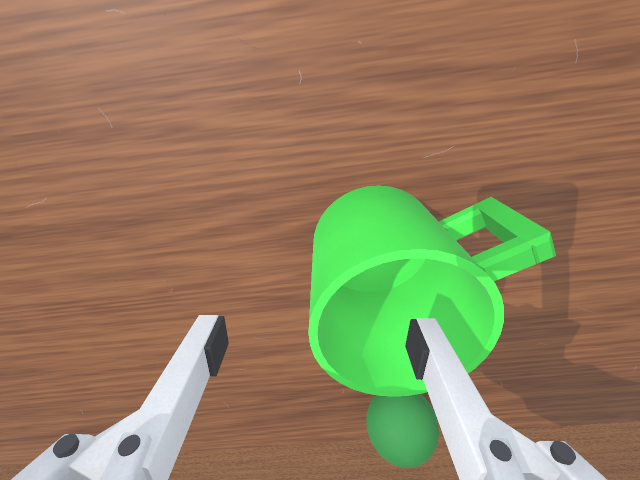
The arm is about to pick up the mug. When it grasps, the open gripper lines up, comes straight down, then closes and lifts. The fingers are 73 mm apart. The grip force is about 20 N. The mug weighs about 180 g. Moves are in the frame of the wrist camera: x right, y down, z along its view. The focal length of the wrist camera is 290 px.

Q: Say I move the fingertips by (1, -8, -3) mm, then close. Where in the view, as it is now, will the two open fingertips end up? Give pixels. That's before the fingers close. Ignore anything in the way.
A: (226, 310) and (410, 313)

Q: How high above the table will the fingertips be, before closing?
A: 72 mm

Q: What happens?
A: It's held firmly, and lifts cleanly.
